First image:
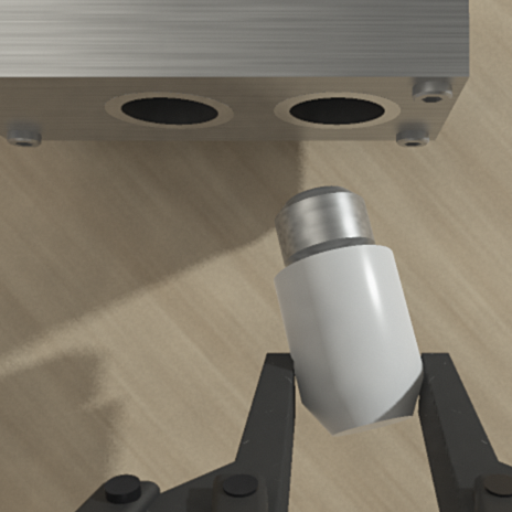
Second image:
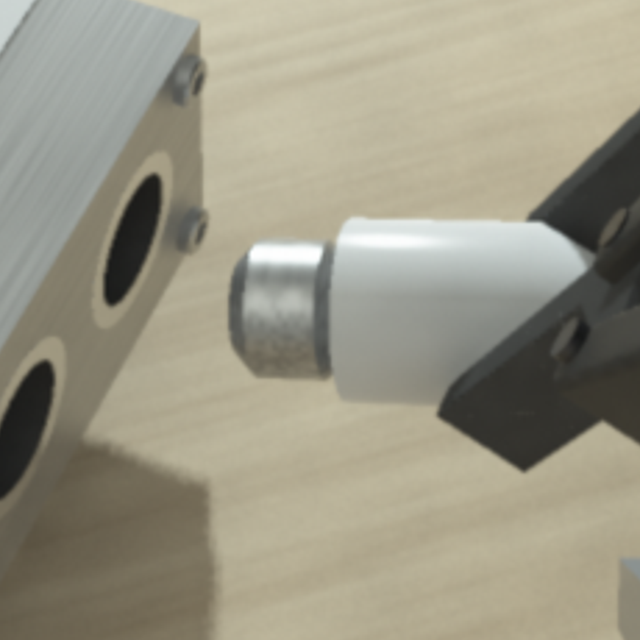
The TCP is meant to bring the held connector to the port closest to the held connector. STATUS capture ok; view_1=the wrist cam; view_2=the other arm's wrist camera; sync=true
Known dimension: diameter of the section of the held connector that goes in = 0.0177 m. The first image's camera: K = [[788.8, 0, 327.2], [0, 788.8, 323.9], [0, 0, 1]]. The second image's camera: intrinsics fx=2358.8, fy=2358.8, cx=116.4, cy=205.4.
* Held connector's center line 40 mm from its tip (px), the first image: (366, 402)
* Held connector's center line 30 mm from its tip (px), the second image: (477, 315)
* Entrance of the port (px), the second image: (133, 239)
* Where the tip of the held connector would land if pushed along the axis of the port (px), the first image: (316, 112)
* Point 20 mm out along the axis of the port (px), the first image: (337, 215)
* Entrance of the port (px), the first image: (337, 111)
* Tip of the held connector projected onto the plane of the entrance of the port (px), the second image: (119, 264)
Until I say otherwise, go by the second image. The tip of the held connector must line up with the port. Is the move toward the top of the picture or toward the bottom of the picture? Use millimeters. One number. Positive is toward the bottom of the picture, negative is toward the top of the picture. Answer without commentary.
-3.5
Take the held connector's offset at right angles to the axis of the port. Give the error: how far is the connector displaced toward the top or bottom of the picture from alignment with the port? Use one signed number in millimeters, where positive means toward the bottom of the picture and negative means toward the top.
+3.5 mm
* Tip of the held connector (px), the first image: (316, 199)
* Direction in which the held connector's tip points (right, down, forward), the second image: [-0.95, -0.02, 0.30]
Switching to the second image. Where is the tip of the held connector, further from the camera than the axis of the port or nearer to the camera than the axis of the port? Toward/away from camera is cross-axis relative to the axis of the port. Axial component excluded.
Nearer
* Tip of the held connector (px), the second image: (240, 307)
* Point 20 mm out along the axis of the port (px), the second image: (275, 290)
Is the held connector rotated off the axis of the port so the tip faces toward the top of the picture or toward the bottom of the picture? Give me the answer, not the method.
Down
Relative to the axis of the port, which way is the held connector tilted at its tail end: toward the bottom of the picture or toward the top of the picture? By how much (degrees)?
Up, 17°
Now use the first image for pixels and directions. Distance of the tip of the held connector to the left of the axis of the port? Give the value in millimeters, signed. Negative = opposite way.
4.0
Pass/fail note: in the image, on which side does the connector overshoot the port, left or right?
Left
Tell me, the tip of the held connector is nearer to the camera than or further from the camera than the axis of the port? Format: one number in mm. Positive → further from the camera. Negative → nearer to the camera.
0.4
